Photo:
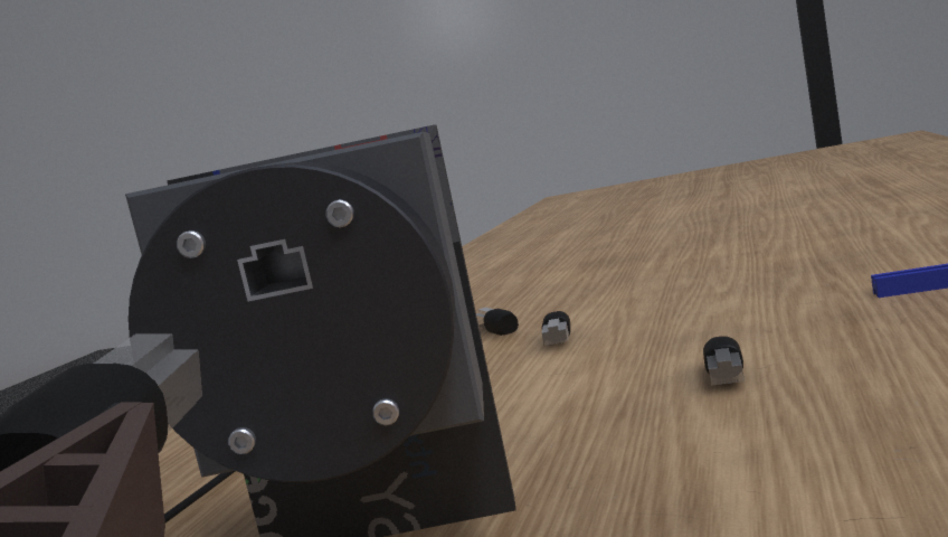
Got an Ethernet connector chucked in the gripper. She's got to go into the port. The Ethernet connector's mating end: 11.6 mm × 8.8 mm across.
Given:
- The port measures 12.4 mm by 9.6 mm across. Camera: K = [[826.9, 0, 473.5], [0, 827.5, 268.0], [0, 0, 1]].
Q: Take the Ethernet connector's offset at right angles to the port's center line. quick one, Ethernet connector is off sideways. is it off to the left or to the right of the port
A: to the left

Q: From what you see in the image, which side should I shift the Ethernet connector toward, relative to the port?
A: The right

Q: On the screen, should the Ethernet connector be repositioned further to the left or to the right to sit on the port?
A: It should be repositioned further to the right.

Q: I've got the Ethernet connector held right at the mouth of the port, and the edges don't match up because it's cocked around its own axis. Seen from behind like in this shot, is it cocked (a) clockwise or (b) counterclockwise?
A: a

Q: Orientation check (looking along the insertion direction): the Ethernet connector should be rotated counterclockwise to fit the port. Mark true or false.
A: True

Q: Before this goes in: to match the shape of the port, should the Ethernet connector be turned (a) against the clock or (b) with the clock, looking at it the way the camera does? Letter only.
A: a

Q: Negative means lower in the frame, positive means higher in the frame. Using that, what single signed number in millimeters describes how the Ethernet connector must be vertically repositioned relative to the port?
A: +3.3 mm

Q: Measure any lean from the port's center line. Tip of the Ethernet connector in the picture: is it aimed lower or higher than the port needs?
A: higher

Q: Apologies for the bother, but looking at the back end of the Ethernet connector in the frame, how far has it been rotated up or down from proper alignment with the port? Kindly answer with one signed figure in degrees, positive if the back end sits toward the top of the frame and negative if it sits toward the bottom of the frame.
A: -3°
